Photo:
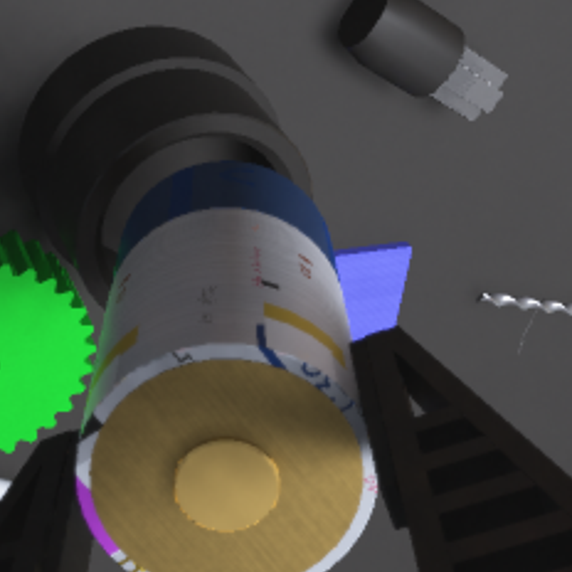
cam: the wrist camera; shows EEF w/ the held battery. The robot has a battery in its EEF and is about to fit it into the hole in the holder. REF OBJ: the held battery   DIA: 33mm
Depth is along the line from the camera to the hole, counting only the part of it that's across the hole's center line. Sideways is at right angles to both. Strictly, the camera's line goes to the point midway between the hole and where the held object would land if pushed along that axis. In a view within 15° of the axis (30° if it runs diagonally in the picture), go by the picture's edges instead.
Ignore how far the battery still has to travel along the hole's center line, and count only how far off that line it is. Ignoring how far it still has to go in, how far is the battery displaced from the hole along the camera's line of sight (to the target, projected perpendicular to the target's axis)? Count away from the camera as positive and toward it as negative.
-9 mm
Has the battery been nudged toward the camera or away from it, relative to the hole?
Toward it
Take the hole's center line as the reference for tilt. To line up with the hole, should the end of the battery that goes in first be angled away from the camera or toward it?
toward
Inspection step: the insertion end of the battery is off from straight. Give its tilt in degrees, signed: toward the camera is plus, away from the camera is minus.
-21.0°
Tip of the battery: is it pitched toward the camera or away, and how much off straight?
Away, 21.0°
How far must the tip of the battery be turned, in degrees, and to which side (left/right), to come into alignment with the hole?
12.7 degrees, left
